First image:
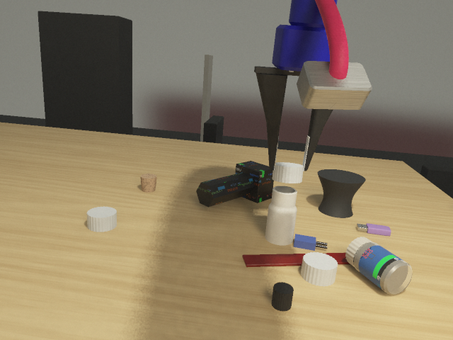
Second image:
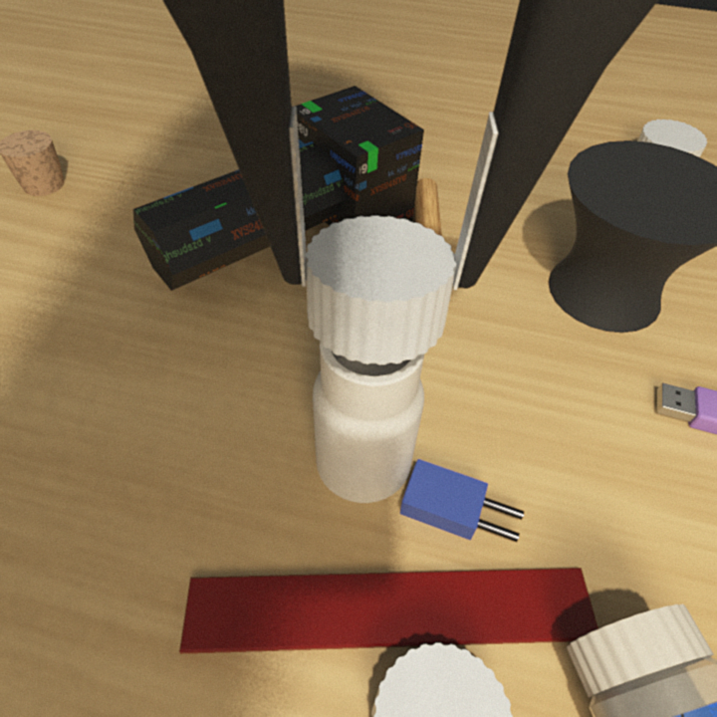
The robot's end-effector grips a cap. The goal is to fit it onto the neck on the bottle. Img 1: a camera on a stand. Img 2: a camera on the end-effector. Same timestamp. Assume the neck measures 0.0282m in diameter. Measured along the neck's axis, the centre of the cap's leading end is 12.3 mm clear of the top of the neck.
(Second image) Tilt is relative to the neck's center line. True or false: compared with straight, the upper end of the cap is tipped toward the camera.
False
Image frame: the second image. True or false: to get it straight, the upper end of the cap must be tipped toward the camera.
True
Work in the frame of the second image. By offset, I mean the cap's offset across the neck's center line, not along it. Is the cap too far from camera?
No
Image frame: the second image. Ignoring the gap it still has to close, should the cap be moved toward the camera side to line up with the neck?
No
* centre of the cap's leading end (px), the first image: x=286, y=180
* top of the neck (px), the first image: x=284, y=189
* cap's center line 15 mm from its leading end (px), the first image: x=288, y=167
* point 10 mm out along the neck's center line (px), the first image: x=286, y=181
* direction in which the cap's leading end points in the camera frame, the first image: [-0.06, 0.98, 0.18]
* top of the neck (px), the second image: x=372, y=342
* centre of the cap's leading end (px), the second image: x=376, y=316
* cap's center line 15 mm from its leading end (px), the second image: x=380, y=265
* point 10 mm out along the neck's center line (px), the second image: x=374, y=316
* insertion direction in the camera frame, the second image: [-0.03, 0.62, 0.78]
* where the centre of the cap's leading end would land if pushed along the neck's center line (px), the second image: x=373, y=348
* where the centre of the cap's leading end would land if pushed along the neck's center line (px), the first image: x=285, y=190
